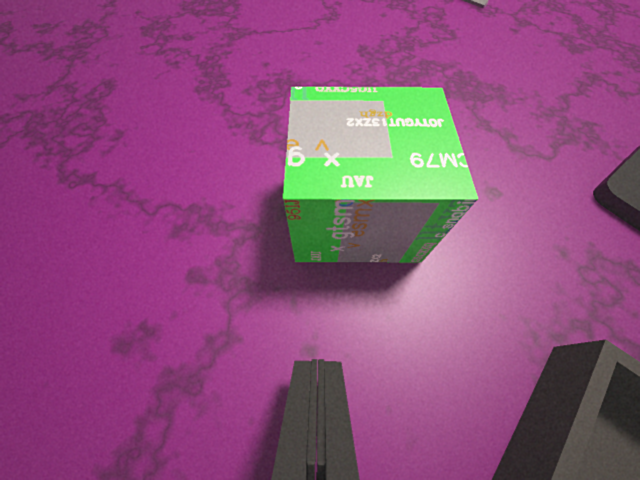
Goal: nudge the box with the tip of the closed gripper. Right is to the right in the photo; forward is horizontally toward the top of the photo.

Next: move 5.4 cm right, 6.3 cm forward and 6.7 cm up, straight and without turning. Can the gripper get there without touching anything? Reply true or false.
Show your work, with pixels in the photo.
Path of the gripper's tip: (317, 375) to (523, 105)
Height above the table: 1.4 cm to 8.1 cm
Nothing is in the way.
Answer: true
